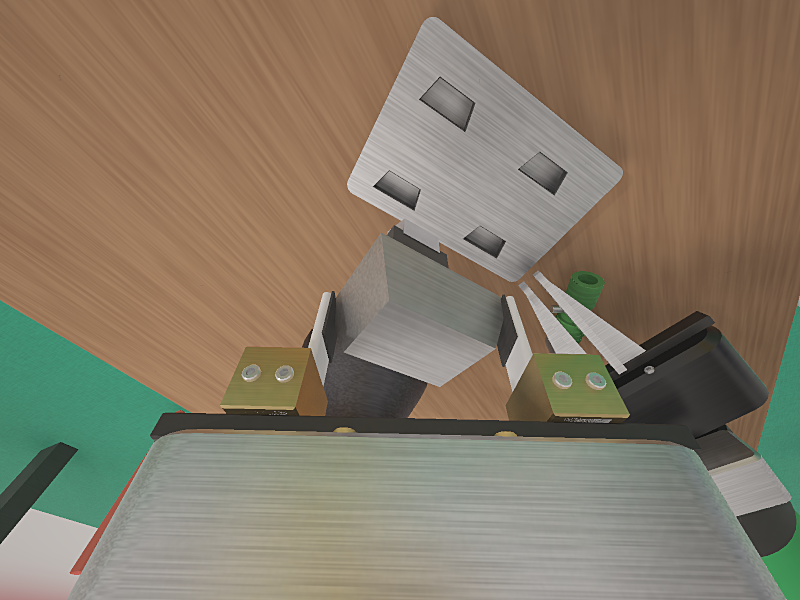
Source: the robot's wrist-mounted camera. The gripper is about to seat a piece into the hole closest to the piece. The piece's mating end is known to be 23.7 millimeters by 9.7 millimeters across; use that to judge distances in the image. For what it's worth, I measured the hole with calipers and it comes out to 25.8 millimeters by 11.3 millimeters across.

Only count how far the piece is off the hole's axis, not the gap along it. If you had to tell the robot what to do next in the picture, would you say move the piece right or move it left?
I'd say move it left.
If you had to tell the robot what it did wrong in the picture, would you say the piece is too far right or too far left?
I'd say it's too far right.
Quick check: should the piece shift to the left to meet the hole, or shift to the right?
It should shift to the left.
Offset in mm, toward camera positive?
-5.1 mm
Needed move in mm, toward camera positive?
5.1 mm
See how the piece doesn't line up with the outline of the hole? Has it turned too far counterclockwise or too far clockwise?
clockwise
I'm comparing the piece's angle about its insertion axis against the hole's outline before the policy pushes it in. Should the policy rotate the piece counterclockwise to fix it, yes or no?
Yes.
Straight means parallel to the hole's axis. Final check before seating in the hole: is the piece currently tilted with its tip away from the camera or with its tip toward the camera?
It is tilted with its tip 7° toward the camera.
